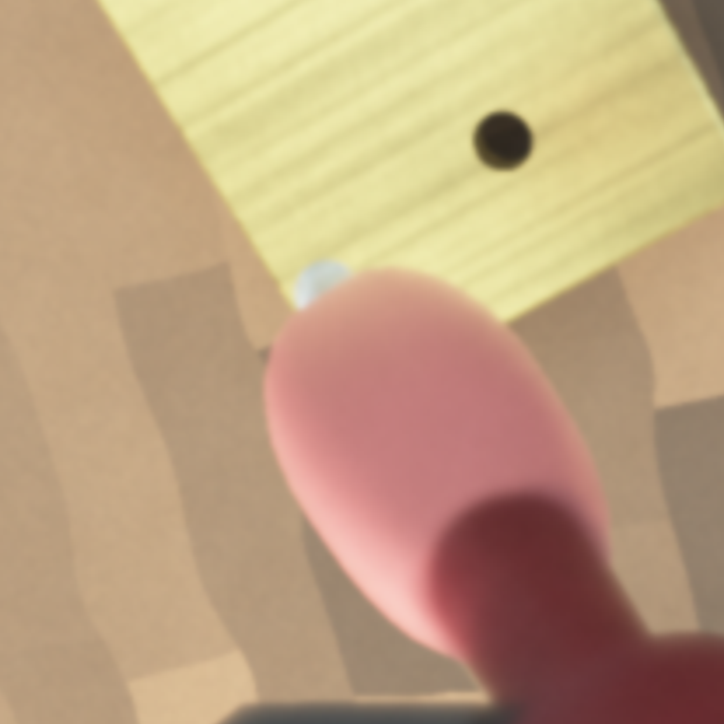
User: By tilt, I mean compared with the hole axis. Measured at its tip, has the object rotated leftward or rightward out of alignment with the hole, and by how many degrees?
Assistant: Leftward, 19.5°
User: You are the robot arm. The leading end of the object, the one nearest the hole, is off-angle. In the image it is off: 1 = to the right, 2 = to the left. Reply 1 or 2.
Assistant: 2
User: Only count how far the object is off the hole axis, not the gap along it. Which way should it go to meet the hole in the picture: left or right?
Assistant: Right
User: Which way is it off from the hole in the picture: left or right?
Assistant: Left
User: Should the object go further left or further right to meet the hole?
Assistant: right
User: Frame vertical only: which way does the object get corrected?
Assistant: Toward the top
